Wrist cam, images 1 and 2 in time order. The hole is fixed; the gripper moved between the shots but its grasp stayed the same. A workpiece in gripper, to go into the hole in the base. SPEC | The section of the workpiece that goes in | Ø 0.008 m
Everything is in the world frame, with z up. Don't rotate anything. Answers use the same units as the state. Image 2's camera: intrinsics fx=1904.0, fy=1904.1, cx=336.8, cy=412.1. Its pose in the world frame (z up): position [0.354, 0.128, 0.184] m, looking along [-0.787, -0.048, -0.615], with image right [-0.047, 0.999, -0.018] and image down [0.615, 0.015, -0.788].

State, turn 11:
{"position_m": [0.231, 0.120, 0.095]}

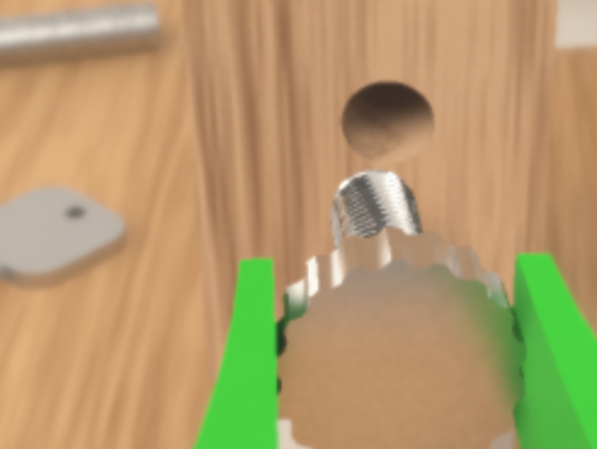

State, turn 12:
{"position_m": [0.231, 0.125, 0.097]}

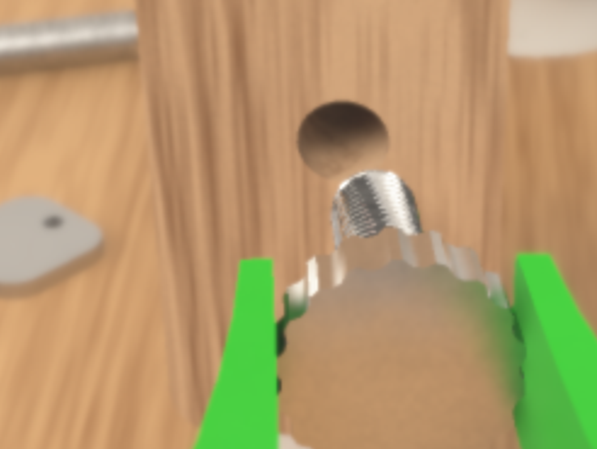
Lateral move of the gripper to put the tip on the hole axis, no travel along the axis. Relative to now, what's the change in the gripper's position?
[0.000, -0.003, 0.002]
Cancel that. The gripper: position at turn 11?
[0.231, 0.120, 0.095]
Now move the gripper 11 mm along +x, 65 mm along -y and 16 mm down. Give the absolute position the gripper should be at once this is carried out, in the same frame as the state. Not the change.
[0.242, 0.060, 0.081]
